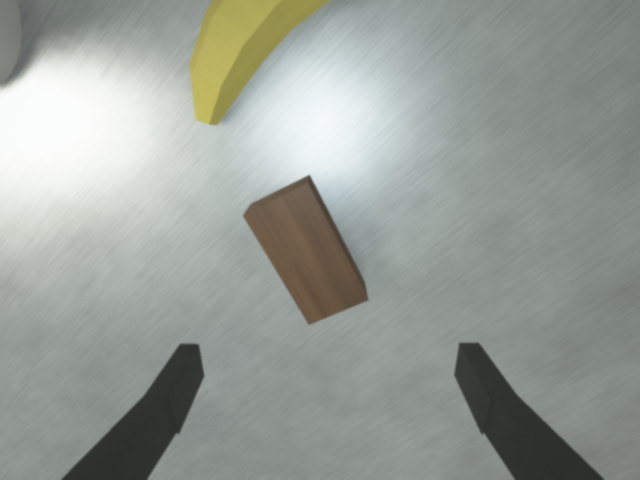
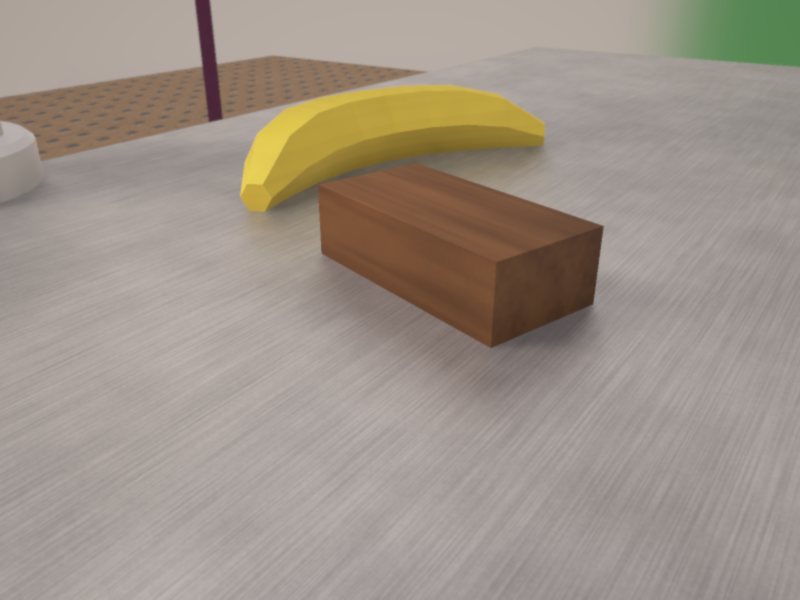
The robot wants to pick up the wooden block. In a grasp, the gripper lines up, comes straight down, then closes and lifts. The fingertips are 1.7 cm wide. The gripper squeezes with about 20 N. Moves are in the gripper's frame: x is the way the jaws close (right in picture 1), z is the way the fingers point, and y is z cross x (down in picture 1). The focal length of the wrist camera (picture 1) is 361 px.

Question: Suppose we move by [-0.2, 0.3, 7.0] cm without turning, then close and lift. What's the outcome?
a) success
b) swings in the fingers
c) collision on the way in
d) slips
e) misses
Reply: a
